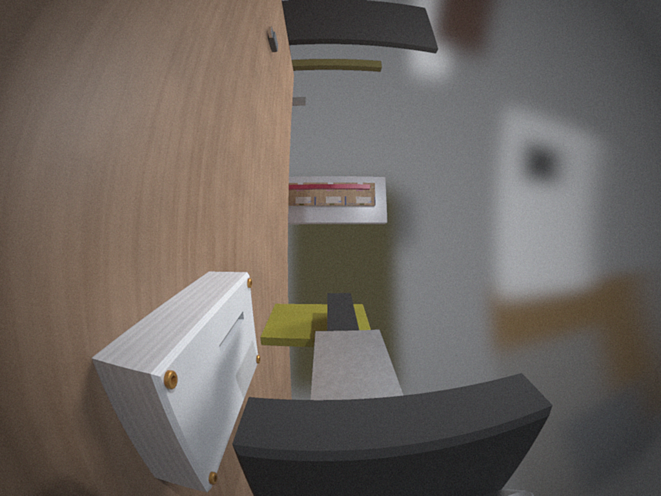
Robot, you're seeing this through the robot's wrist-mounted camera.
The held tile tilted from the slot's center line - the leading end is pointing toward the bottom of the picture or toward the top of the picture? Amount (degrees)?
0 degrees
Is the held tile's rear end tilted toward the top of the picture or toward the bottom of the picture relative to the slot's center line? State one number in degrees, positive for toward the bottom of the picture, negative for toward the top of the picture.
0
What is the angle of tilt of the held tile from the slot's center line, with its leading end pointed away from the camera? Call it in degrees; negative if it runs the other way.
0
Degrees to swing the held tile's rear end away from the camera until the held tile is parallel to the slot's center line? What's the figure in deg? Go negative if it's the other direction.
0
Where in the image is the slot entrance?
(233,330)
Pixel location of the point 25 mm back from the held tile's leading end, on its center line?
(316,323)
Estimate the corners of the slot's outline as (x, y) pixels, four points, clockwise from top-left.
(243,310), (244,319), (221,355), (219,345)
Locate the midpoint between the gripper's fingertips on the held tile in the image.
(338,319)
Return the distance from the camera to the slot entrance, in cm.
14.8 cm
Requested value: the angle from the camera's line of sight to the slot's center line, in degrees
71 degrees
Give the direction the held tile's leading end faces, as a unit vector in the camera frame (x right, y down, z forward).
[-1.00, 0.00, -0.01]
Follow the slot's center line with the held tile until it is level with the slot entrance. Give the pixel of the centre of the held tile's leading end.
(234,320)
